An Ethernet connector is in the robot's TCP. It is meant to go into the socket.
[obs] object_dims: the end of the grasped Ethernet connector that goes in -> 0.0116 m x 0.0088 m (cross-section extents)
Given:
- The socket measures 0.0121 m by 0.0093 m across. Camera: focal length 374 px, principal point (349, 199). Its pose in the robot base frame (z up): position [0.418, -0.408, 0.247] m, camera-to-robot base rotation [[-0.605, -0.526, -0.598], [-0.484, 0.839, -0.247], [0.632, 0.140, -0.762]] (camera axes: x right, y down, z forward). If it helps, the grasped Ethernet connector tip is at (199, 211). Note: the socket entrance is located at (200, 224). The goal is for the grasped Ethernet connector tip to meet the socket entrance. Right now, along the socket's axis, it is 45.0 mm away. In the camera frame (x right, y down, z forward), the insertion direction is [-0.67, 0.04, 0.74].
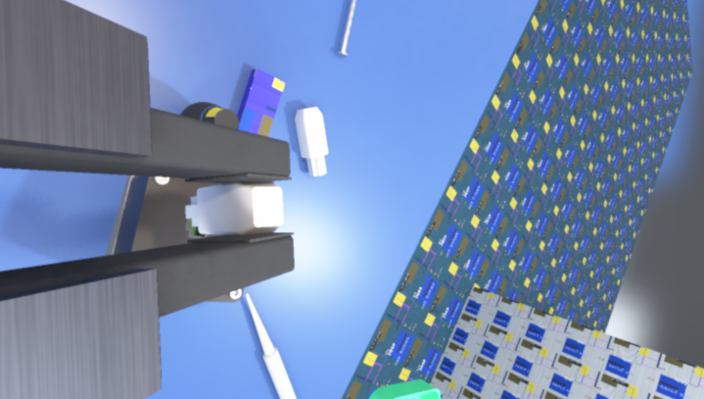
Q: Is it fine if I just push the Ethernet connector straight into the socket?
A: No. Swing the Ethernet connector's back end 3° toward the camera, pivoting on its tip. Roll it 14° clockwise, as seen from its back end. Move the Ethernet connector 0.0059 m down in the image and 0.0169 m away from the camera. Then slide it straight in.
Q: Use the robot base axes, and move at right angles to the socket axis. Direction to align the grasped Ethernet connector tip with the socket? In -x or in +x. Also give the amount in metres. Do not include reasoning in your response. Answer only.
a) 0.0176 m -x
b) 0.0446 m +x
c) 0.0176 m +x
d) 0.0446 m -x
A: a
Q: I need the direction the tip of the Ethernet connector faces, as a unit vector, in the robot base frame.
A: [-0.02, 0.21, -0.98]
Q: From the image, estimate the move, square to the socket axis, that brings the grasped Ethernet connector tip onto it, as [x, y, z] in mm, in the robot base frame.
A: [-17.6, -3.3, 0.5]
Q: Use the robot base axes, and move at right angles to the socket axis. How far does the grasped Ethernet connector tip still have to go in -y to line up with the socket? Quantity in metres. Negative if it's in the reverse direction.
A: +0.0033
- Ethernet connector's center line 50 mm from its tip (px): (267, 206)
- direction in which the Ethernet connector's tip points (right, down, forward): [-0.71, 0.05, 0.71]
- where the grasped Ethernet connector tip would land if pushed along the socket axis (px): (165, 212)
